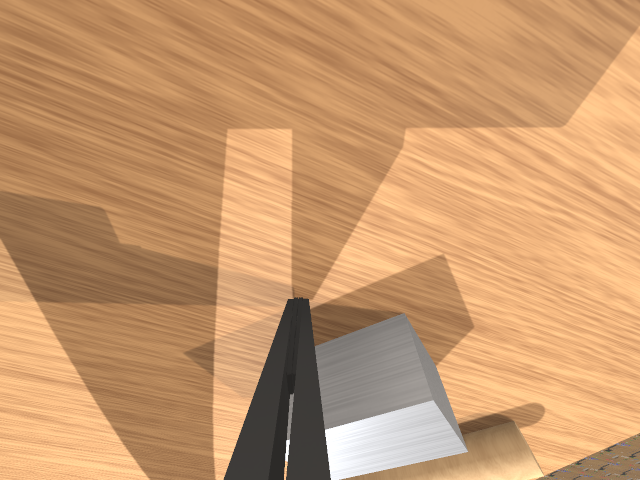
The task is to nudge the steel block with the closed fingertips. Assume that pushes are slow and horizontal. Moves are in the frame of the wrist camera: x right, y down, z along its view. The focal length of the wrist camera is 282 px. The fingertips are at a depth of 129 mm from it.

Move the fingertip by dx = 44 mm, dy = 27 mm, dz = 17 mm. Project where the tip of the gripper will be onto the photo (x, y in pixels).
(386, 350)

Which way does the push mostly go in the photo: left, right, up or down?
right

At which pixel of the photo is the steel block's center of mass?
(361, 401)

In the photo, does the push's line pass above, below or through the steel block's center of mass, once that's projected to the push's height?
Above it

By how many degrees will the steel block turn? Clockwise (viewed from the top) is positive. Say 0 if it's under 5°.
32
